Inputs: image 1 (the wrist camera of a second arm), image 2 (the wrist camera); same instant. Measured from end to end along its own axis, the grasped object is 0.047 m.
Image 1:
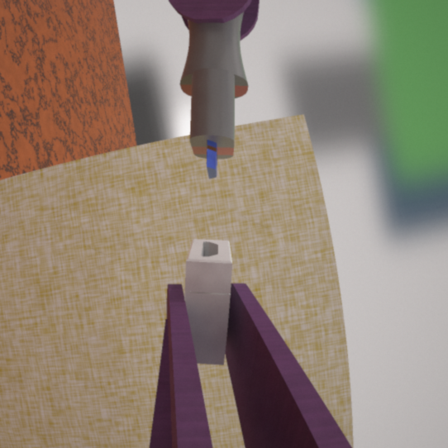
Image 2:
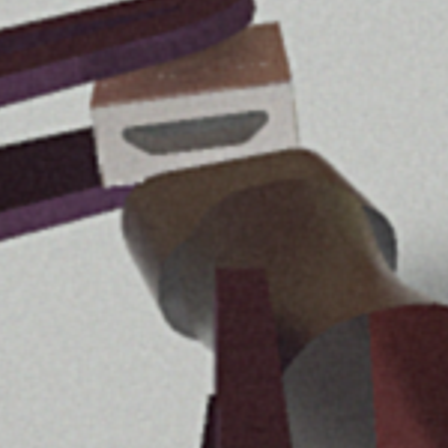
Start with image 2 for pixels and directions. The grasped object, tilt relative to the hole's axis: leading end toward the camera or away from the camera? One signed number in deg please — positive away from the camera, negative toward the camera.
+1
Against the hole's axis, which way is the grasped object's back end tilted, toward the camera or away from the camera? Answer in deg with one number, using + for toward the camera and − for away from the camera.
+1
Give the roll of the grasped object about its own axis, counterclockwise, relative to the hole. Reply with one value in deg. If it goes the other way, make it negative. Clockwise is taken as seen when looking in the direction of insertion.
-2
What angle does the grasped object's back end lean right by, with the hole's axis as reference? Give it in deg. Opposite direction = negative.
+14
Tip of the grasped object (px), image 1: x=212, y=173
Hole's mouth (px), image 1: x=210, y=248
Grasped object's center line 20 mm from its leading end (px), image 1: x=214, y=92
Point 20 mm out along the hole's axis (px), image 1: x=213, y=160
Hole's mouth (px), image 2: x=196, y=134
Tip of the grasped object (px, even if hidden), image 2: x=215, y=188
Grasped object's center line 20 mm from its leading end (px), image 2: x=275, y=267
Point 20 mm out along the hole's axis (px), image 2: x=197, y=205
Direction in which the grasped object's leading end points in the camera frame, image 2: [-0.21, -0.26, 0.94]
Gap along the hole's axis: 17 mm
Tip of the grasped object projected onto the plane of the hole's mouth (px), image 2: x=212, y=129
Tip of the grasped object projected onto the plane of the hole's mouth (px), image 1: x=209, y=247
